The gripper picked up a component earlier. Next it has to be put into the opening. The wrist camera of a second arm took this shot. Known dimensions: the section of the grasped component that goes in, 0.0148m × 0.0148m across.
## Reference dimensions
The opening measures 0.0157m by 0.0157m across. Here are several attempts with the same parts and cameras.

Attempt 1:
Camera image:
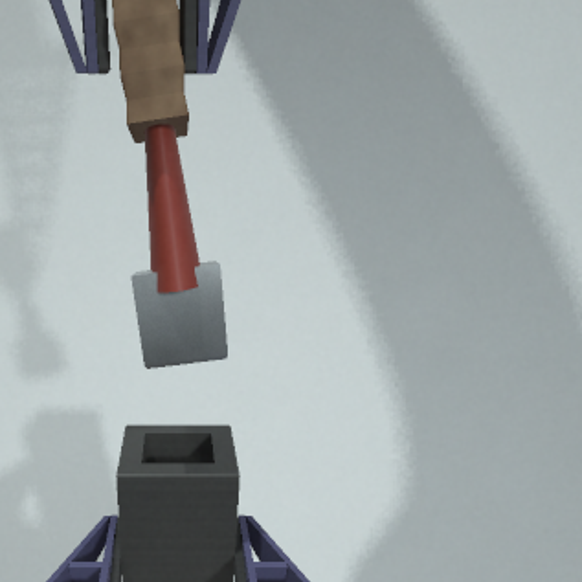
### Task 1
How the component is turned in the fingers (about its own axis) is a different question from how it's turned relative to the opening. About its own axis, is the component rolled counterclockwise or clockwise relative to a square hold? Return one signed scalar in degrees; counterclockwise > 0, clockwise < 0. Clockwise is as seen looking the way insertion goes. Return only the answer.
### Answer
-9
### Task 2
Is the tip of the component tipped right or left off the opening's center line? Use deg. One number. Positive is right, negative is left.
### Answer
7
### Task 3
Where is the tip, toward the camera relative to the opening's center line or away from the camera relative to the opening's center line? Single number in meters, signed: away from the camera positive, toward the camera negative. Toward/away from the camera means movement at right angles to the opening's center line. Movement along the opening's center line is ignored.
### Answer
-0.0108
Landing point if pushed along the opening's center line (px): [185, 470]
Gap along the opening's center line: 0.0239 m

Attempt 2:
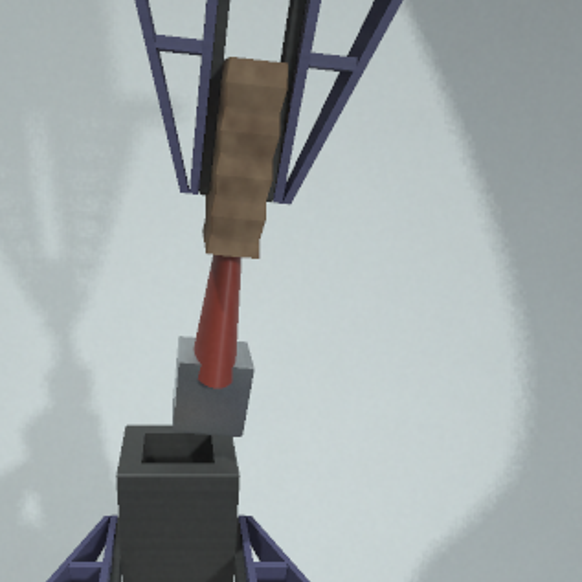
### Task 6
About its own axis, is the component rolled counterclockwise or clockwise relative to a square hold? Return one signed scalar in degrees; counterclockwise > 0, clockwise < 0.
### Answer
2
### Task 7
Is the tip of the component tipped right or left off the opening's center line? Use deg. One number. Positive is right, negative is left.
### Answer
-5
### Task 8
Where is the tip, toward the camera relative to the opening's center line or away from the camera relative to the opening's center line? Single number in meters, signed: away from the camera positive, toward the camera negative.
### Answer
0.0011
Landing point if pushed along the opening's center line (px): [205, 445]
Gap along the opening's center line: 0.0064 m

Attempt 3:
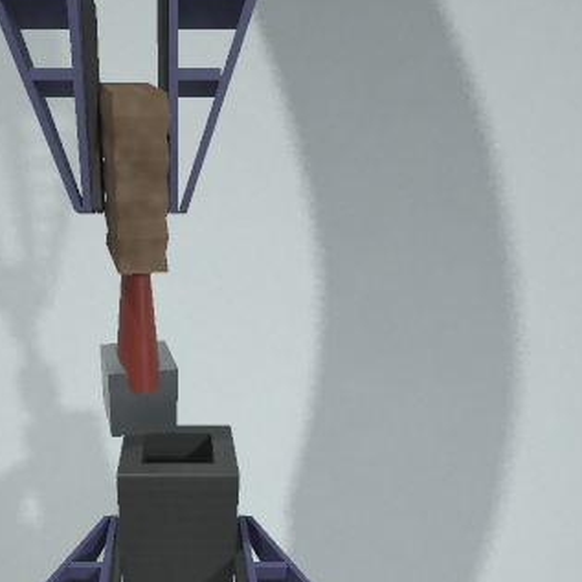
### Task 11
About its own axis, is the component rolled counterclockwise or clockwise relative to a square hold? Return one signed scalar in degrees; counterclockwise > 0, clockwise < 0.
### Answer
12
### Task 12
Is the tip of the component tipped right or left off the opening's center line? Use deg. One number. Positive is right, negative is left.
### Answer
-1
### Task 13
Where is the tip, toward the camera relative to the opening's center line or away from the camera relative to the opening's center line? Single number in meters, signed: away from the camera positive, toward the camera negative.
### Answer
0.0086
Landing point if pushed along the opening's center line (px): [139, 432]
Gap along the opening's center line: 0.0036 m

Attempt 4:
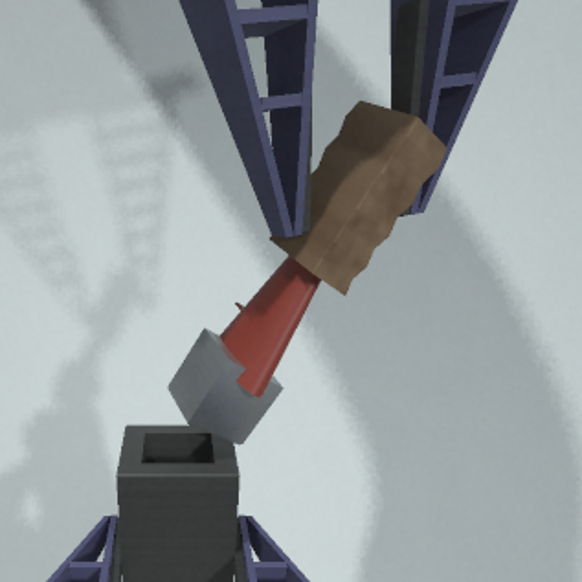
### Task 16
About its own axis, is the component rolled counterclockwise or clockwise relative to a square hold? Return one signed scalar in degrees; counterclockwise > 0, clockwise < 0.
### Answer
-5
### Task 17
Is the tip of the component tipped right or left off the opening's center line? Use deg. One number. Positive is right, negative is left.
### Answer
-32
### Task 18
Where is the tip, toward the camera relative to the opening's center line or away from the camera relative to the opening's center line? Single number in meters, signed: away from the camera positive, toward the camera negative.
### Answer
0.0002
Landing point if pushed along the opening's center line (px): [202, 447]
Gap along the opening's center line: 0.0073 m

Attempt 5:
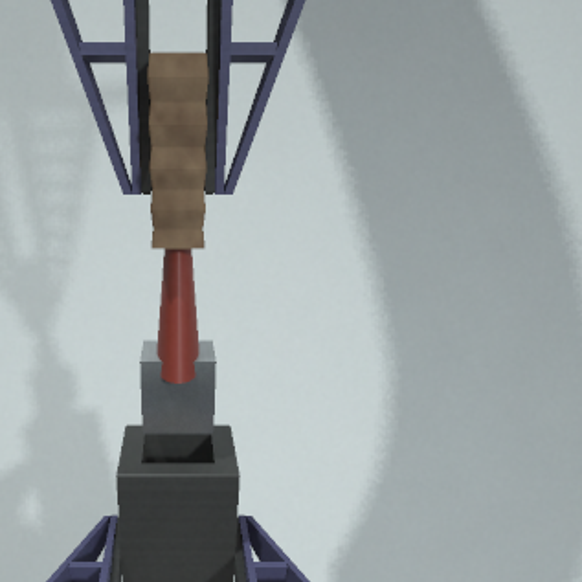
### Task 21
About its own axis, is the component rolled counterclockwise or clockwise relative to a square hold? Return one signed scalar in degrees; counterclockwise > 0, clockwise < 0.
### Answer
0
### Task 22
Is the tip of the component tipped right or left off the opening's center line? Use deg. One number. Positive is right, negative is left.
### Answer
0
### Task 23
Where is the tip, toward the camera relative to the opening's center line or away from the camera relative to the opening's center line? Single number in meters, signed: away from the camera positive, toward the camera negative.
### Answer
0.0000
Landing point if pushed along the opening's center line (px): [178, 447]
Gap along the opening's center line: 0.0065 m

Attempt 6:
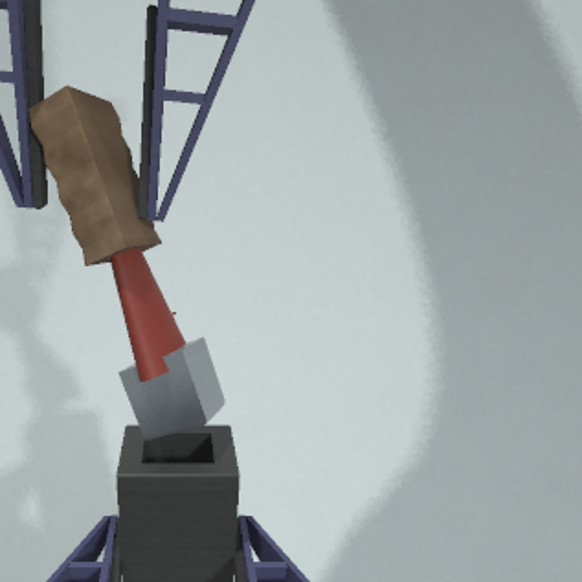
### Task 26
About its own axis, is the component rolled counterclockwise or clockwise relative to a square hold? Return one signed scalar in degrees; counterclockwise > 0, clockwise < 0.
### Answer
-22
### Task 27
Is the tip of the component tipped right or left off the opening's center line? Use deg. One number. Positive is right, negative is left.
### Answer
20
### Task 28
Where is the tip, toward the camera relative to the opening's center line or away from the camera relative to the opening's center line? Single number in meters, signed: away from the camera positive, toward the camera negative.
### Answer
-0.0002
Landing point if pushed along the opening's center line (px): [186, 448]
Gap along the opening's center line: 0.0062 m
